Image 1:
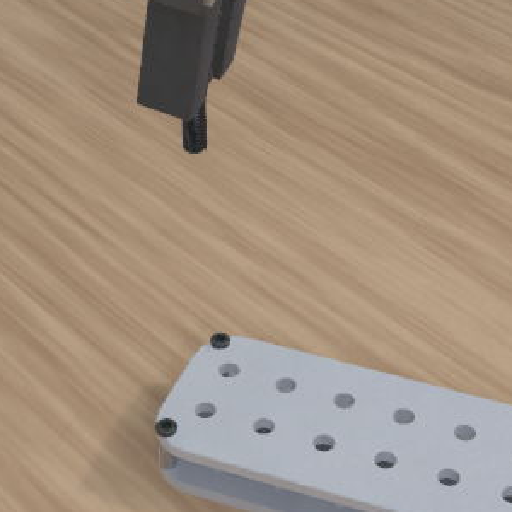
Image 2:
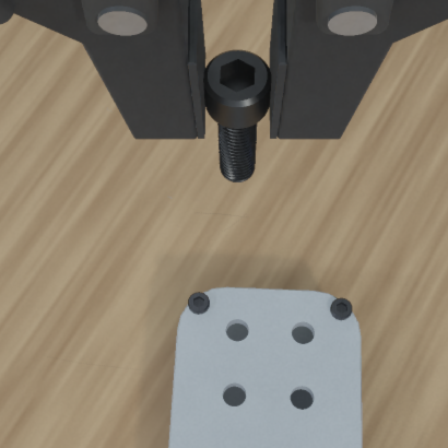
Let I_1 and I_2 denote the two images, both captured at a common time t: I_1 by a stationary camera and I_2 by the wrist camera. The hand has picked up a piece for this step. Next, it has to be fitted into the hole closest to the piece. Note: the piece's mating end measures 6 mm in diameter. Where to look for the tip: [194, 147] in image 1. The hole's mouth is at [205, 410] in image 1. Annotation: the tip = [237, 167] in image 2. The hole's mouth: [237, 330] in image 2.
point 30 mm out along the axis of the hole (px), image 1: [202, 330]
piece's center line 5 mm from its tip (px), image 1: [194, 130]
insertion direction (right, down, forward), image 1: [-0.01, 0.79, 0.62]
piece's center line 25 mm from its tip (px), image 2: [237, 76]
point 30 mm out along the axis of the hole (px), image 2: [237, 292]
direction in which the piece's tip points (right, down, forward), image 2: [0.00, 0.35, 0.94]
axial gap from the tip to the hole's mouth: 89 mm
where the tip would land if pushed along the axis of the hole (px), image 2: [237, 329]
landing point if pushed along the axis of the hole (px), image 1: [204, 410]
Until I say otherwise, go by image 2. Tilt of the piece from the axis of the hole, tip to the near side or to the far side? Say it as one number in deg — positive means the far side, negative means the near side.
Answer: 0
